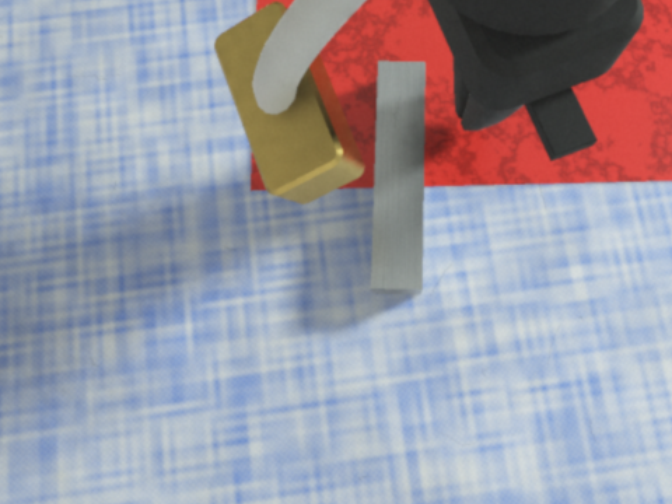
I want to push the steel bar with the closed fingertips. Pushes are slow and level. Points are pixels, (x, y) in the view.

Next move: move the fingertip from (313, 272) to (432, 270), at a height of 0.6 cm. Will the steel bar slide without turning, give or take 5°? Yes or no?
No
